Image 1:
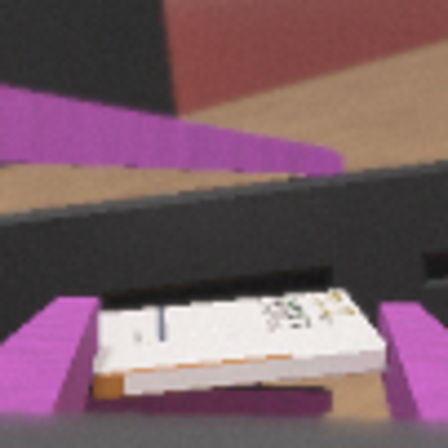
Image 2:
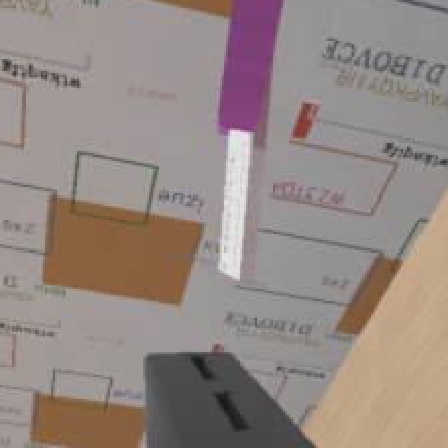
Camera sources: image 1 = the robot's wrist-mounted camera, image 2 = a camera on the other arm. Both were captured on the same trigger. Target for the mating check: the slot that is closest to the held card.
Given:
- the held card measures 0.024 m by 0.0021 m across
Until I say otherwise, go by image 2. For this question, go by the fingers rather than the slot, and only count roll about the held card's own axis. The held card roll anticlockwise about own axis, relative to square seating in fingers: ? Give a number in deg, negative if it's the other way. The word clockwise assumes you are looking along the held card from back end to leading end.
+6
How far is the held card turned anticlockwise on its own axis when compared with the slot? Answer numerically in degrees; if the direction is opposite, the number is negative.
-2
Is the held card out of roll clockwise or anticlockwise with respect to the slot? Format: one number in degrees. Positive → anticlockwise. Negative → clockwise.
-2
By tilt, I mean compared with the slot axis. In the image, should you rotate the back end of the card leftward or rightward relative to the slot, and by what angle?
Leftward, 4°
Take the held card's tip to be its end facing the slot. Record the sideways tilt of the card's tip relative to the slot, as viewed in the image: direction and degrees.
Left, 4°
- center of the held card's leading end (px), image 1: (223, 312)
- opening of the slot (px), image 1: (218, 295)
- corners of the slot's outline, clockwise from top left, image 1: (107, 298), (326, 271), (328, 293), (110, 320)
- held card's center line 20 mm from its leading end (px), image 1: (233, 347)
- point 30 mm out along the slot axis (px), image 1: (223, 319)
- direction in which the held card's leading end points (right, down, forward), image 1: [-0.08, -0.13, 0.99]
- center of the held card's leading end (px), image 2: (234, 276)
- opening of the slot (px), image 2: (232, 409)
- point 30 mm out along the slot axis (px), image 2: (235, 222)
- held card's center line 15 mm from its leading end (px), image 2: (242, 177)
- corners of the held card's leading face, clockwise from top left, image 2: (218, 270), (230, 271), (253, 282), (239, 281)
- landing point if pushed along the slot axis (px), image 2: (232, 408)
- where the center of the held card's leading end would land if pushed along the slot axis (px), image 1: (219, 295)
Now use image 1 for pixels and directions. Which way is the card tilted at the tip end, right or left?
Left
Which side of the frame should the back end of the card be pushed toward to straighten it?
Left
